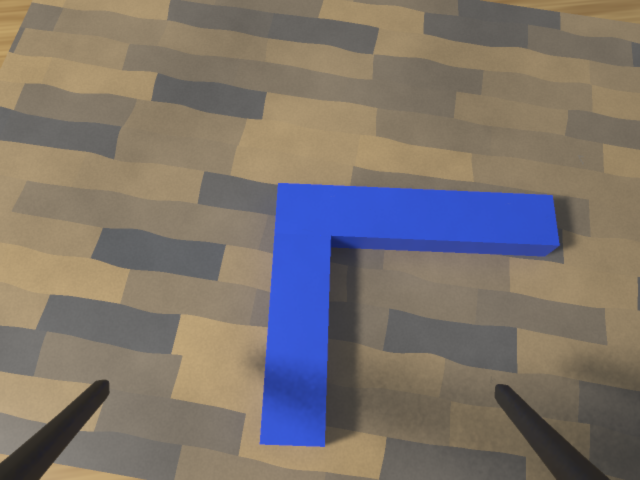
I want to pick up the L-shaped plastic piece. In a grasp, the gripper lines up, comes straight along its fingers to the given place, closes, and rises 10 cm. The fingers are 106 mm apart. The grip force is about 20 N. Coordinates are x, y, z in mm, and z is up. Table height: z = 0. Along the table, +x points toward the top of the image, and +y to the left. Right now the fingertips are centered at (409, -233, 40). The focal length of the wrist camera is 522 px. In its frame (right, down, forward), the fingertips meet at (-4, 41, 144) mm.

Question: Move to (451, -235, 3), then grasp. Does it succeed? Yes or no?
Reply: Yes
